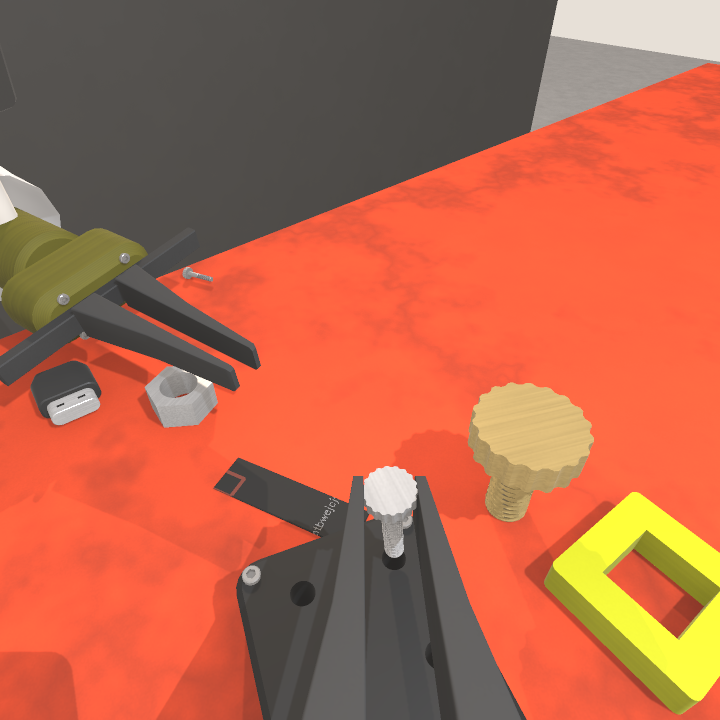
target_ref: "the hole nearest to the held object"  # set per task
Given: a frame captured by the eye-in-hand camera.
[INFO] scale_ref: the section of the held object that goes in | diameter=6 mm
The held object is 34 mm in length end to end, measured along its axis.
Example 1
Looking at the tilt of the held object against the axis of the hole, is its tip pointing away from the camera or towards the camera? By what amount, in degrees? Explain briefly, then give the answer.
Tip at (394, 548)
30 mm back along its center line: (390, 498)
If it were straight, that would be at (399, 490)
The difference has a component of 7.7 px towards the camera
At about 3.24 px/mm, that's 7.7 / 3.24 = 2.4 mm
Its top leans asin(2.4 / 30) = 5° that way, so its tip points away from the camera
Final answer: Away, 5 degrees

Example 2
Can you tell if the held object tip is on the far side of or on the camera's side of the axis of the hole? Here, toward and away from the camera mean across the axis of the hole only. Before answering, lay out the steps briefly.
Tip at (394, 548), hole at (393, 558)
Gap along the axis ≈ 4.1 mm
Pushed straight in, it lands at (393, 555)
Its miss has a component of 2.9 px away from the camera
Scale that way ≈ 3.06 px/mm
Offset = 2.9 / 3.06 = 0.9 mm
Final answer: Far side

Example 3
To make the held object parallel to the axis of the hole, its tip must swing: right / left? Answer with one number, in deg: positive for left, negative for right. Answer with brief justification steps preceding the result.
Tip at (394, 548)
30 mm back along its center line: (390, 498)
If it were straight, that would be at (399, 490)
The difference has a component of 8.2 px left
At about 3.81 px/mm, that's 8.2 / 3.81 = 2.2 mm
Its top leans asin(2.2 / 30) = 4° that way, so its tip points right
Final answer: 4

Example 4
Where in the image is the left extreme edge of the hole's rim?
(381, 556)

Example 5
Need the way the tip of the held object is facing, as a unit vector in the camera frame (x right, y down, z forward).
[0.08, 0.70, 0.71]
